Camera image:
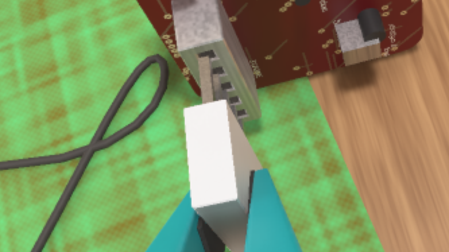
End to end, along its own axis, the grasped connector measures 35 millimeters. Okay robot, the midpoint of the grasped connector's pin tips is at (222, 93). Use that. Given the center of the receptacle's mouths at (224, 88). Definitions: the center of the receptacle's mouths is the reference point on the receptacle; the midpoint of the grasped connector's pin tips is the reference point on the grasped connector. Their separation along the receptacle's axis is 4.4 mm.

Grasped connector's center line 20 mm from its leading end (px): (231, 169)
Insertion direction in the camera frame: [-0.18, -0.83, 0.52]
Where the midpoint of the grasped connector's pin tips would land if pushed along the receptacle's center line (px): (220, 77)
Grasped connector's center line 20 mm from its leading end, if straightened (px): (235, 169)

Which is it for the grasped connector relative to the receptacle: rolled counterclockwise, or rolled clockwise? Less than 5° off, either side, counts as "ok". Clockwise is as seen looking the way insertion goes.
ok

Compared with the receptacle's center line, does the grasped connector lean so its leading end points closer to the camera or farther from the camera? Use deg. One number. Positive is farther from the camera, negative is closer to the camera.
1

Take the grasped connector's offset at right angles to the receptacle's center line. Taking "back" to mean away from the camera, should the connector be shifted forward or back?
back

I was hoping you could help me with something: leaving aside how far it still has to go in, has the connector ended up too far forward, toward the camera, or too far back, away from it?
forward

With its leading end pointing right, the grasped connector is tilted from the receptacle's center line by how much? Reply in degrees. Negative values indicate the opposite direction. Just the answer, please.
2
